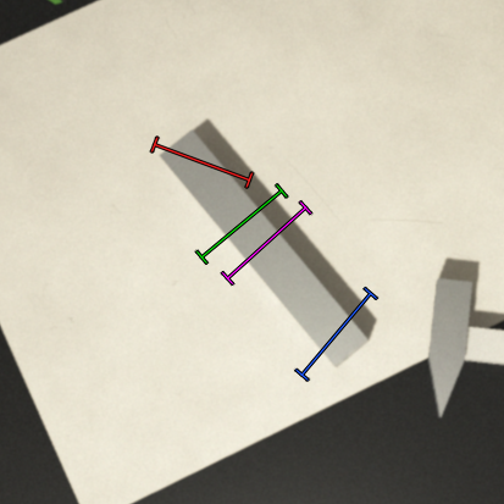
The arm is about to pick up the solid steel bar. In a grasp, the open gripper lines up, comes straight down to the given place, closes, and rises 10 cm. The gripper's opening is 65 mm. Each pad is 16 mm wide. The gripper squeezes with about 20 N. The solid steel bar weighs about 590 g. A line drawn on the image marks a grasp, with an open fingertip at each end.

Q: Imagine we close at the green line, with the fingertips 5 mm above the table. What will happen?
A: It's held firmly, and lifts cleanly.
